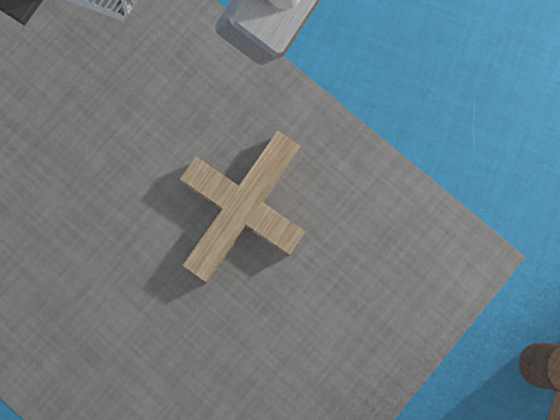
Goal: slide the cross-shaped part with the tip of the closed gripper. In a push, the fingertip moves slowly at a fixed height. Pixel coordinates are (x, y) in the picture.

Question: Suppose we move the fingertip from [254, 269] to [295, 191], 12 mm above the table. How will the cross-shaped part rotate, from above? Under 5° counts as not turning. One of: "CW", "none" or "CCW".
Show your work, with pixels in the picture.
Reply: In the picture, it goes mostly up.
The center of mass is at [242, 206].
The push's line passes right of the center of mass.
Pushing up, right of the center of mass, turns it counterclockwise.
Answer: CCW
